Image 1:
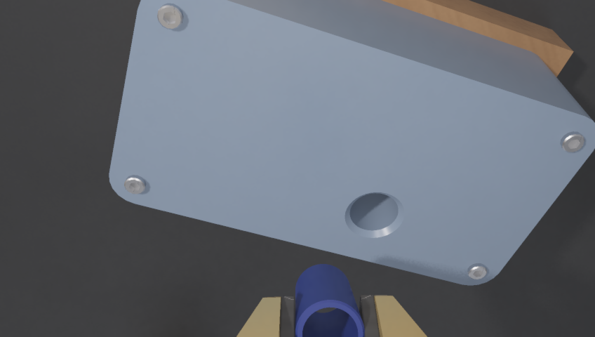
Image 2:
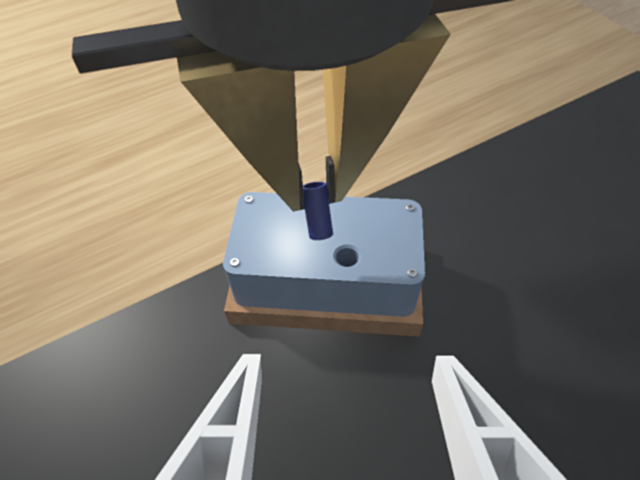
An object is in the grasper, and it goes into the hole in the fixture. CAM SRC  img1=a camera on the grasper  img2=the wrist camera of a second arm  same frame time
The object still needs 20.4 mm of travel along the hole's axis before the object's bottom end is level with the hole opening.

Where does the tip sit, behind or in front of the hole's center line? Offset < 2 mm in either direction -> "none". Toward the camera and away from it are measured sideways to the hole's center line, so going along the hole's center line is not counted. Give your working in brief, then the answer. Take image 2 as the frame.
Image 2: tip at (321, 235), hole at (347, 255)
Image 1: tip at (322, 291), hole at (374, 215)
Let g be the gap along the axis, d the offset away from image 2's camera, and s the offset to the right in image 2
s ≈ -11.2 mm
In image 2 it looks 8.0 mm out along the axis: 0.57 g + 0.82 d + 0.04 s = 8.0
In image 1 it looks 12.2 mm out along the axis: 0.66 g - 0.67 d + 0.34 s = 12.2
Solving: g = 20.4 mm, d = -3.8 mm
=> In front

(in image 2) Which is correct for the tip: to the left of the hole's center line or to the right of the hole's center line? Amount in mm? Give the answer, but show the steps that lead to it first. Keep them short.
Tip at (321, 235), hole at (347, 255)
Gap along the axis ≈ 20.4 mm
Pushed straight in, it lands at (322, 262)
Its miss has a component of 25.1 px to the left
Scale that way ≈ 2.24 px/mm
Offset = 25.1 / 2.24 = 11.2 mm
=> 11.2 mm left

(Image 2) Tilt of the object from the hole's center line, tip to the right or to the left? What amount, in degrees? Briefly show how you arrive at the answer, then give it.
Tip at (321, 235)
20 mm back along its center line: (314, 189)
If it were straight, that would be at (320, 203)
The difference has a component of 6.6 px to the left
At about 2.57 px/mm, that's 6.6 / 2.57 = 2.6 mm
Its tail end leans asin(2.6 / 20) = 7° that way, so its tip points to the right
=> 7 deg right

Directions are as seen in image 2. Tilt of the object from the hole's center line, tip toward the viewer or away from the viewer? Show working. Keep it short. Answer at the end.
If it were straight, the object would be seen about 37° from end-on
It's seen about 68° from end-on
Its tail end leans 68 - 37 = 31° away from the viewer, so its tip points toward the viewer
=> Toward
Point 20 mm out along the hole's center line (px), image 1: (386, 286)
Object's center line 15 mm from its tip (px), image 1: (327, 318)
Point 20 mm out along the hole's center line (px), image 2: (348, 228)
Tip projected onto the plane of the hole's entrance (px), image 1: (319, 218)

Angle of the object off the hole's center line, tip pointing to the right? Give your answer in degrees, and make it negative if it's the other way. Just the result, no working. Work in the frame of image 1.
-4

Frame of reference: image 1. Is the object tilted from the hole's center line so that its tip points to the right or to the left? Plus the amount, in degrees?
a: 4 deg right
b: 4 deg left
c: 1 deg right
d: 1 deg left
b
